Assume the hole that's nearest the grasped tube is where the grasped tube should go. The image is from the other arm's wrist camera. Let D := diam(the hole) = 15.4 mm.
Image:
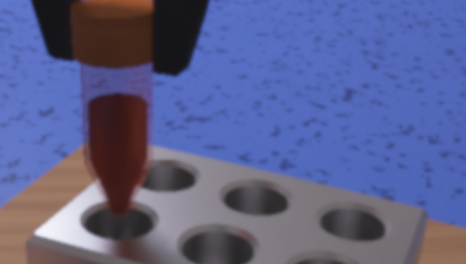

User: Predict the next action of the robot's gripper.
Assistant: It's lined up and straight, so guide it straight in.
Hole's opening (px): [119, 219]
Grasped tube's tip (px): [119, 213]
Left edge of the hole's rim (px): [84, 219]
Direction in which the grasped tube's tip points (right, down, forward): [0.04, 0.85, 0.53]
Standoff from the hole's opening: 1 mm
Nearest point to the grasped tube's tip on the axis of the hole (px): [118, 214]
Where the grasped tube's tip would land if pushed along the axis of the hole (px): [119, 218]
